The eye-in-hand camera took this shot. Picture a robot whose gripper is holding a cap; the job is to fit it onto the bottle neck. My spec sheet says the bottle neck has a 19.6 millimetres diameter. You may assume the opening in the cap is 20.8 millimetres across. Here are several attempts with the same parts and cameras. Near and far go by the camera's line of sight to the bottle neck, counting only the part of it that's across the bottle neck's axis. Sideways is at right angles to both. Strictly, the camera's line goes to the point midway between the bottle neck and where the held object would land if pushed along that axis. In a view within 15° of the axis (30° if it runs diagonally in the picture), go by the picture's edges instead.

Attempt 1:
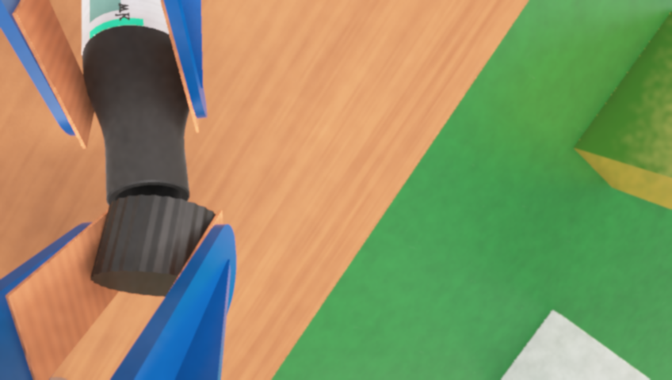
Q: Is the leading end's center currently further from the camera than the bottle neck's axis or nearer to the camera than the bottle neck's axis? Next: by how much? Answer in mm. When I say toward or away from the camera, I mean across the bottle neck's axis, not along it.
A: nearer, 4 mm
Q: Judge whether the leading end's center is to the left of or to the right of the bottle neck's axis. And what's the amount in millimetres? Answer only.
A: right, 4 mm
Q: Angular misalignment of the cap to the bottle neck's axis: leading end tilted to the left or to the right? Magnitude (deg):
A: right, 14°
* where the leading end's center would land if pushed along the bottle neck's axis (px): (165, 192)
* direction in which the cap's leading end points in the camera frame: [0.01, -0.90, 0.43]

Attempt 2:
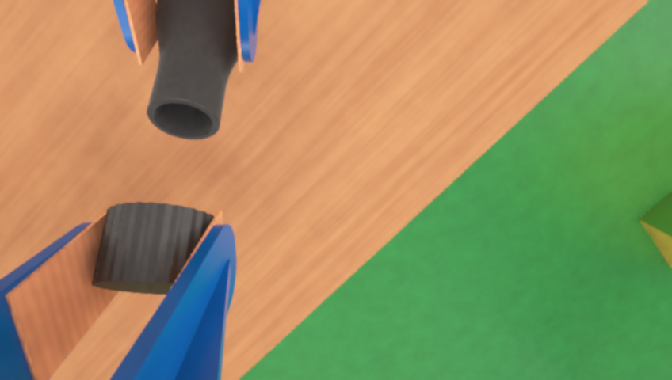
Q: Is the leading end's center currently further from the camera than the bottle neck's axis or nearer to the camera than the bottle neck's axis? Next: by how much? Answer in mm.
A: nearer, 3 mm
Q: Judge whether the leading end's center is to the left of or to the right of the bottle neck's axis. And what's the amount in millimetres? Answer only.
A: right, 1 mm
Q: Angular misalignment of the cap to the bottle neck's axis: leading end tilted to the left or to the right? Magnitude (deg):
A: left, 3°
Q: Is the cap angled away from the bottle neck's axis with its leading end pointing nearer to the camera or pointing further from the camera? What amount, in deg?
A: nearer, 6°
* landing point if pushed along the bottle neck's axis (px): (187, 116)
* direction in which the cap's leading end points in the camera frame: [0.02, -0.94, 0.34]

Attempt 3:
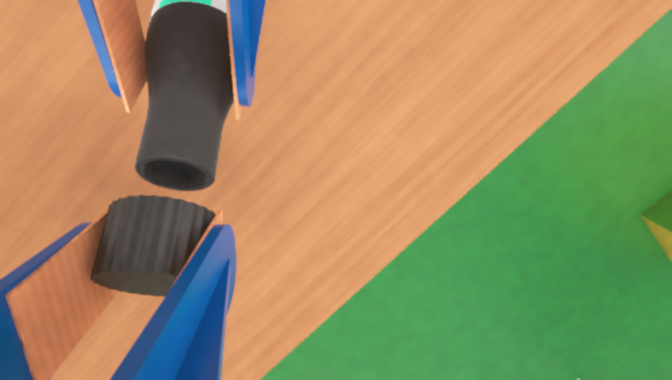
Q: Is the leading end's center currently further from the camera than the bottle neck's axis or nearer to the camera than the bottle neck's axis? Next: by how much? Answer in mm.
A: 0 mm
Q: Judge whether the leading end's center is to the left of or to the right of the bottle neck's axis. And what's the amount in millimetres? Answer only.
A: 0 mm
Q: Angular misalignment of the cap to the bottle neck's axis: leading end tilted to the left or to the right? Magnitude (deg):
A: 0°
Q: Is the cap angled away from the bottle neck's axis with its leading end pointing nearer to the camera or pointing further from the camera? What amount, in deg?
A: 0°
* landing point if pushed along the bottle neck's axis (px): (175, 175)
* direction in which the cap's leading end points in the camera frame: [0.01, -0.90, 0.43]

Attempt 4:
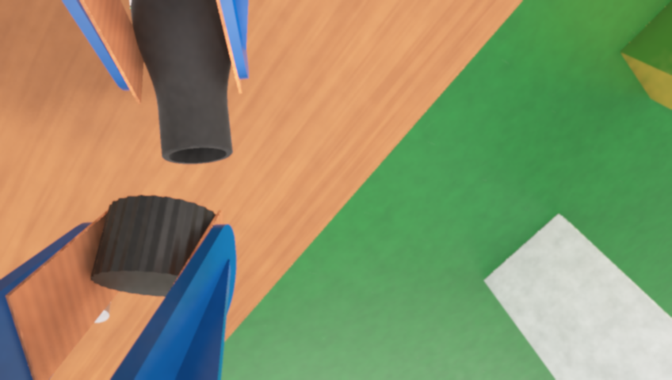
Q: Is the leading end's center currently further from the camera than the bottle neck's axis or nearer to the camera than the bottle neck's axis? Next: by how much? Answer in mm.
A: nearer, 13 mm
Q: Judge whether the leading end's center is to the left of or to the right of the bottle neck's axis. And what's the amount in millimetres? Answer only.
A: left, 9 mm
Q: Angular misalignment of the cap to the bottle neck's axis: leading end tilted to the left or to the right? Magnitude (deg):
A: right, 13°
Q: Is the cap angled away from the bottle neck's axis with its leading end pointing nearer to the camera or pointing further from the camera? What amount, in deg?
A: further, 13°
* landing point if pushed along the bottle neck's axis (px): (161, 143)
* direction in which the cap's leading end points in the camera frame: [0.01, -0.90, 0.43]

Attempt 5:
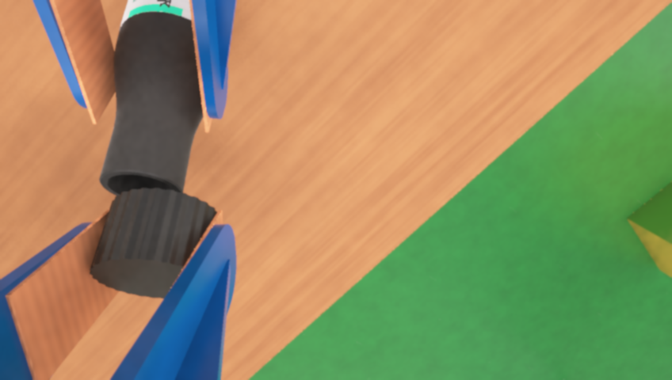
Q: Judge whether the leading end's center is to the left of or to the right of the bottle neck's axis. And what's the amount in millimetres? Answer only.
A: right, 7 mm
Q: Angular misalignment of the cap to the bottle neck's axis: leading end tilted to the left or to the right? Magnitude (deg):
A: right, 2°
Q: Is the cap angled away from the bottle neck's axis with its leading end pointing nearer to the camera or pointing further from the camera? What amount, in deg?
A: further, 6°
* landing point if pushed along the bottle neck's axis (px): (173, 191)
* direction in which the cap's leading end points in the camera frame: [0.01, -0.85, 0.53]
